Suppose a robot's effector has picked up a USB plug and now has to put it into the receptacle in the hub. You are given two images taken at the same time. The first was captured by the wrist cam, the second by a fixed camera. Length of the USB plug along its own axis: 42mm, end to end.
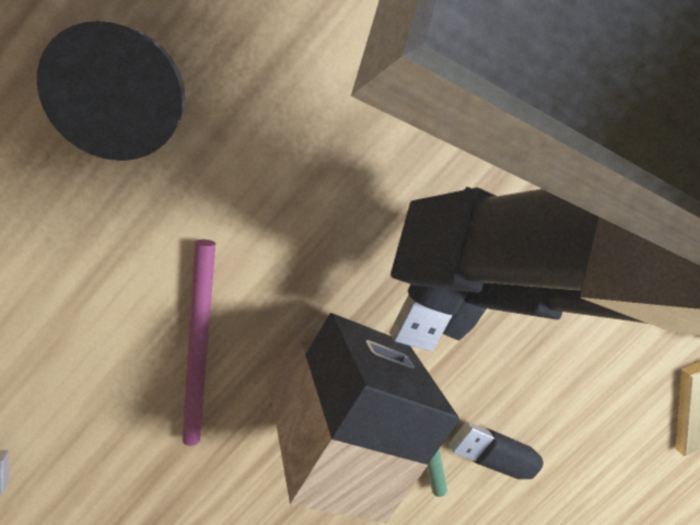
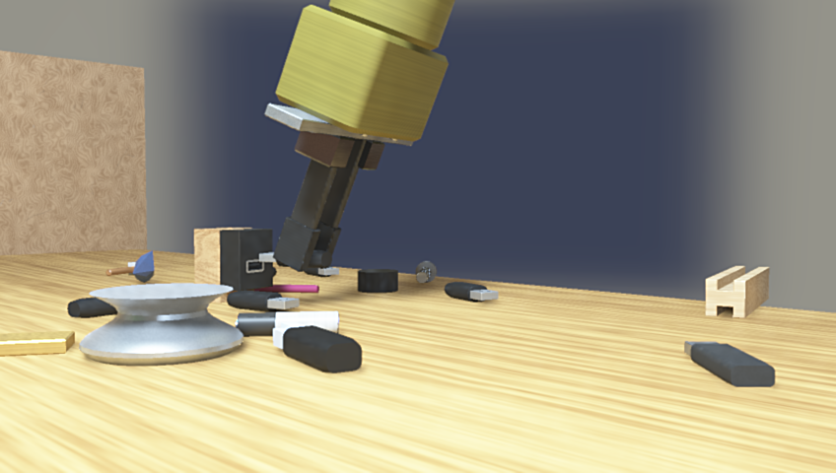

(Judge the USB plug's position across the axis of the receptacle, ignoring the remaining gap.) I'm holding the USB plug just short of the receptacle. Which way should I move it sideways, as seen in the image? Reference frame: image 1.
Left.
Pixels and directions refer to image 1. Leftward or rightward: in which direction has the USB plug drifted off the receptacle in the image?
Rightward
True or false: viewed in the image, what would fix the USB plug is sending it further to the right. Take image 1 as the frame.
False
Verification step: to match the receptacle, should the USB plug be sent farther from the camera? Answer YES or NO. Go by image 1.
YES
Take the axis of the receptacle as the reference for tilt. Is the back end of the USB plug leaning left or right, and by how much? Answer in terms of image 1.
Left, 5°
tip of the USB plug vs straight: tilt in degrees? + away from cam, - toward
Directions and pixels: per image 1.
+3°
